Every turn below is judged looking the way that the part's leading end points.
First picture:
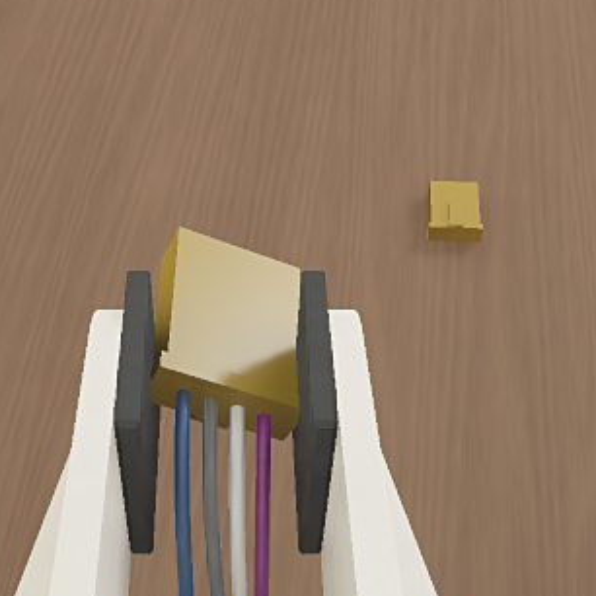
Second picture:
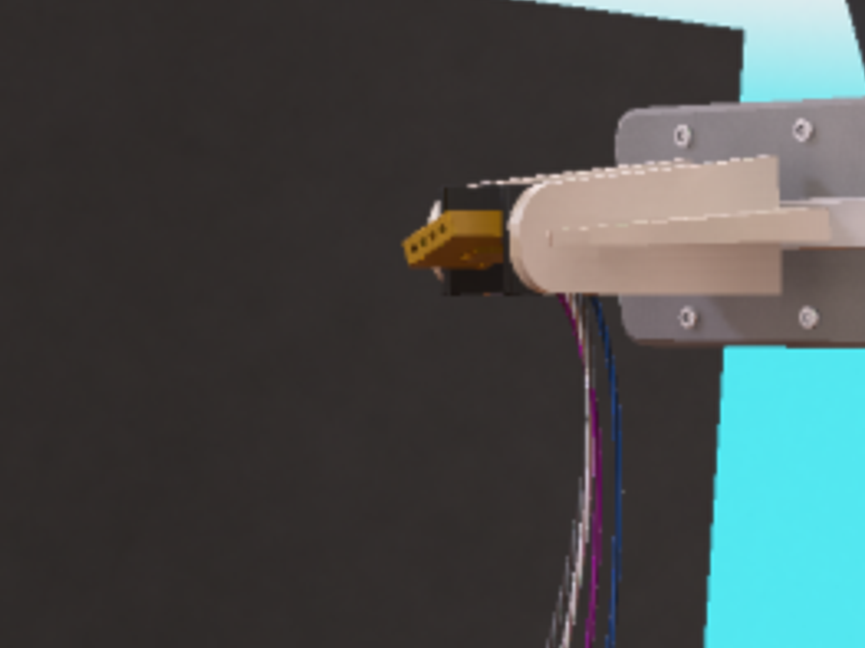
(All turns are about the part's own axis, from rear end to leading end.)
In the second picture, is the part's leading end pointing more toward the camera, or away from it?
Toward
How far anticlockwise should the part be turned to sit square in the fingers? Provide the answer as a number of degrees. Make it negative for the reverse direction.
24
